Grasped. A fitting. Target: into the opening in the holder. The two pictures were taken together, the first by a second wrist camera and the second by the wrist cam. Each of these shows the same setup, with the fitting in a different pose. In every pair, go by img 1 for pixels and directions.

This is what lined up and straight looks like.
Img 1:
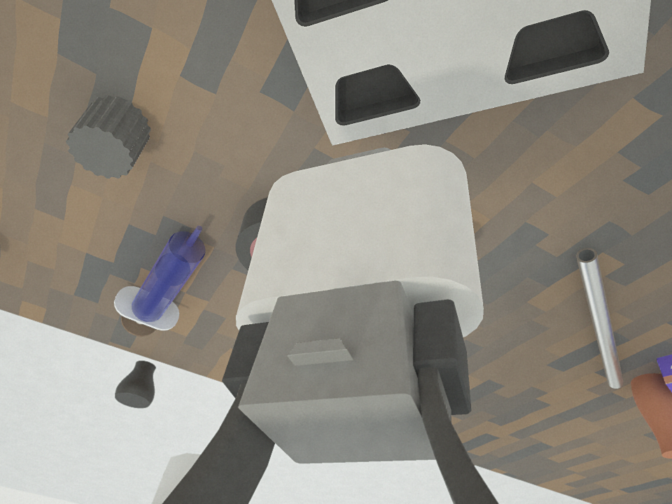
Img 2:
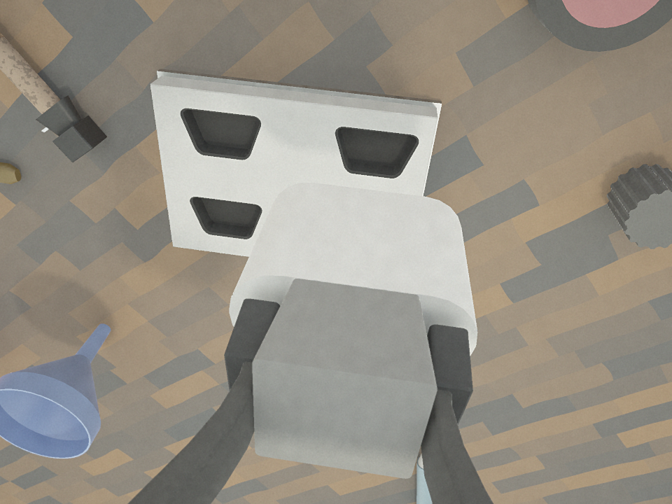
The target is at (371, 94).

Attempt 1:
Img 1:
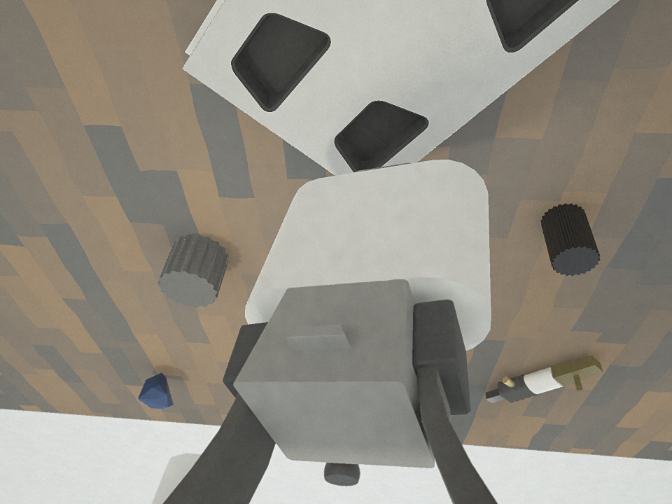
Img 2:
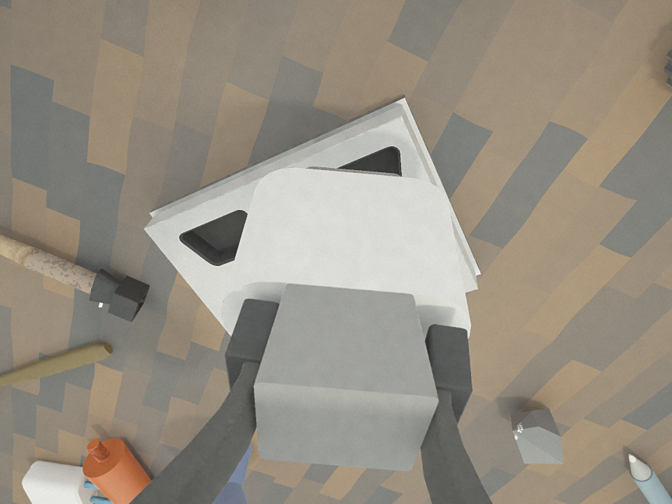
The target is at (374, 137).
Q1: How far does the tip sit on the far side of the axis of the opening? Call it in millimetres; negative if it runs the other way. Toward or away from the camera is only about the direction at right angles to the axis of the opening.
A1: +6

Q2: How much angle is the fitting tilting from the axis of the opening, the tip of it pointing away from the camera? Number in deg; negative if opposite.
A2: +5

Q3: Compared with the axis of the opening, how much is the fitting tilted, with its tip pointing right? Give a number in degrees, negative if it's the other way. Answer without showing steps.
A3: +6

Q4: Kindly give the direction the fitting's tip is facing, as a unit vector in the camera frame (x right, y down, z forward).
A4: [0.20, -0.67, 0.71]

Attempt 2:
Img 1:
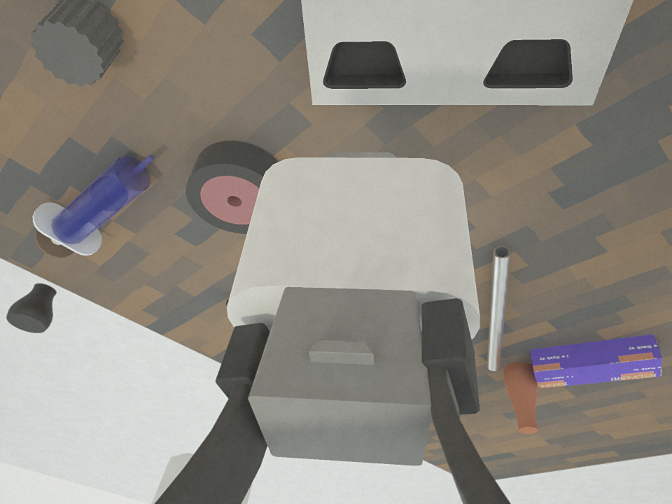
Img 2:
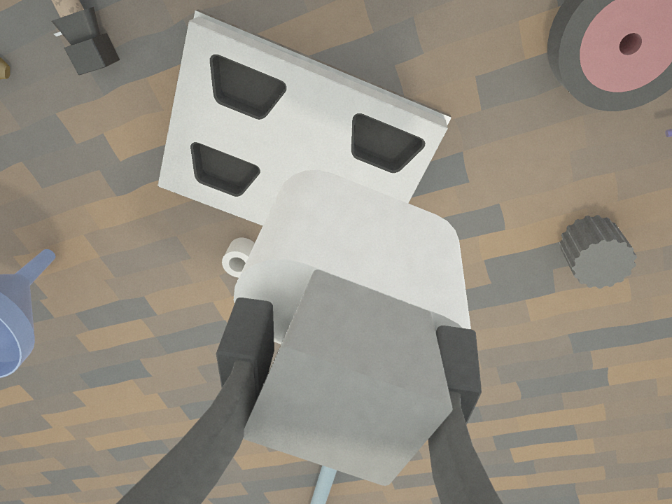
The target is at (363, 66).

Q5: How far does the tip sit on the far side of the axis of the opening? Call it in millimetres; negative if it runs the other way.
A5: 0

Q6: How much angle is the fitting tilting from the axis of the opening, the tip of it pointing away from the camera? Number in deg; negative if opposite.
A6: +2

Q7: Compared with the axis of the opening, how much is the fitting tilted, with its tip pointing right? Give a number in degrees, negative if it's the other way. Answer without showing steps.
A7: 0

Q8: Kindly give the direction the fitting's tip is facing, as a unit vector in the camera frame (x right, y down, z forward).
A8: [0.08, -0.75, 0.66]

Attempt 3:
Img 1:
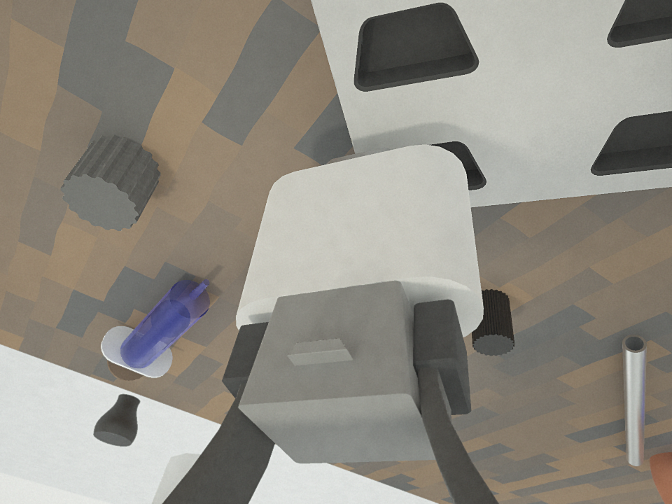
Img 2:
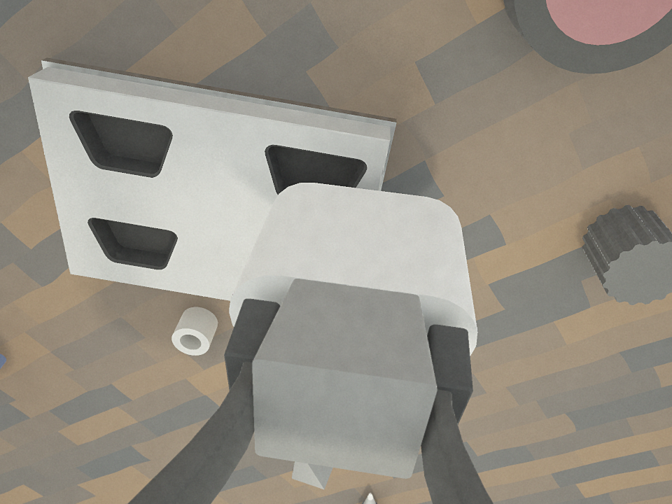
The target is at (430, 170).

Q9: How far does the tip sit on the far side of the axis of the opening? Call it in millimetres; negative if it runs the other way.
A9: -1

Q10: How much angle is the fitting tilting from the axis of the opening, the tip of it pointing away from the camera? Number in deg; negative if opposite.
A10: 0

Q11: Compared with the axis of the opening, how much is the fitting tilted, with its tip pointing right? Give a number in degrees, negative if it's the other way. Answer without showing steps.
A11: -2

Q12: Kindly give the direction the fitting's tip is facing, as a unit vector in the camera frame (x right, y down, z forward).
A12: [0.09, -0.74, 0.66]
